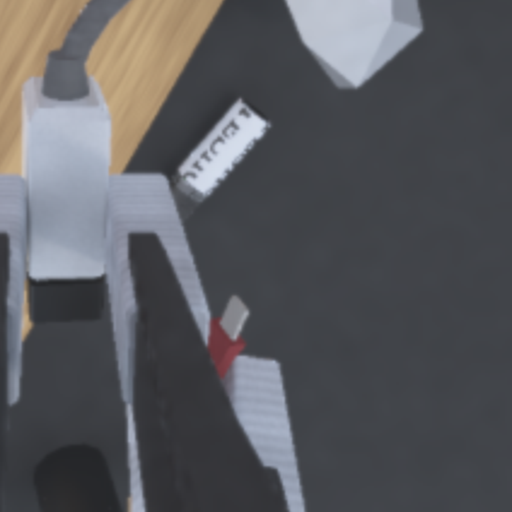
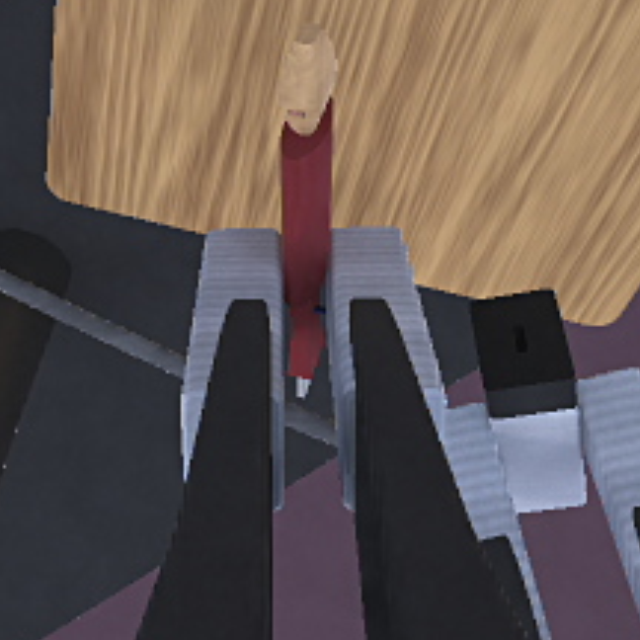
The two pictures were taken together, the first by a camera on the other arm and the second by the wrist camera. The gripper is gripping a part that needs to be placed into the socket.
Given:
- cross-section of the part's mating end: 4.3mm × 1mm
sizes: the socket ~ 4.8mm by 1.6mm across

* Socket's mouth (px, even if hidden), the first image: x=61, y=293
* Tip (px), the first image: x=240, y=303
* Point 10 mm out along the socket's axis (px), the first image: x=61, y=339
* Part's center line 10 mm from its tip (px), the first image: x=220, y=346
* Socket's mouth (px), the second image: x=519, y=338
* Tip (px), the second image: x=305, y=386
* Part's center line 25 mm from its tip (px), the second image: x=306, y=264
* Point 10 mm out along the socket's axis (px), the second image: x=513, y=294
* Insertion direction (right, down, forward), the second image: [0.25, 0.68, 0.69]
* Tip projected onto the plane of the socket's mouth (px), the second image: x=307, y=391
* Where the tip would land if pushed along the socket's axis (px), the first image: x=241, y=297
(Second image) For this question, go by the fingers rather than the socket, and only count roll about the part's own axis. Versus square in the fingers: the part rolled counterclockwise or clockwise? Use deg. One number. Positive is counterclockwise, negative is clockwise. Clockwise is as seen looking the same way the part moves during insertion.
-17.4
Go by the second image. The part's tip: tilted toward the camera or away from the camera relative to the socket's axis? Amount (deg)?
1.4° toward
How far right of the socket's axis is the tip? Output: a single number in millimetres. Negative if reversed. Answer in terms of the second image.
-30.8
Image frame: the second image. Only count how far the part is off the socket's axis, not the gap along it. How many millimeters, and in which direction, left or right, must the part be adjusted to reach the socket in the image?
30.8 mm, right
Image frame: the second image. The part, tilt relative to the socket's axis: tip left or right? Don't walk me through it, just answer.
Left
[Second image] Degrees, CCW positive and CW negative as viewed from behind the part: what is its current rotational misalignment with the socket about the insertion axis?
-17.4°
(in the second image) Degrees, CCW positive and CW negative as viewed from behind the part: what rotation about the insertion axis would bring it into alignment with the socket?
17.4°
